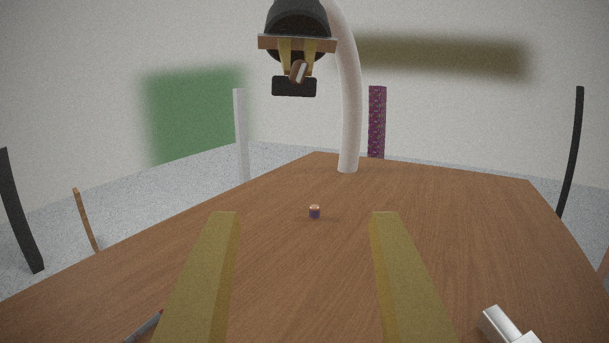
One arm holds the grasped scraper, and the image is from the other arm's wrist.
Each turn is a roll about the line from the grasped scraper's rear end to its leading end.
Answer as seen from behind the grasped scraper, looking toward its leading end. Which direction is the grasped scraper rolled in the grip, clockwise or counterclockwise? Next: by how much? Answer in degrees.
16.4 degrees counterclockwise
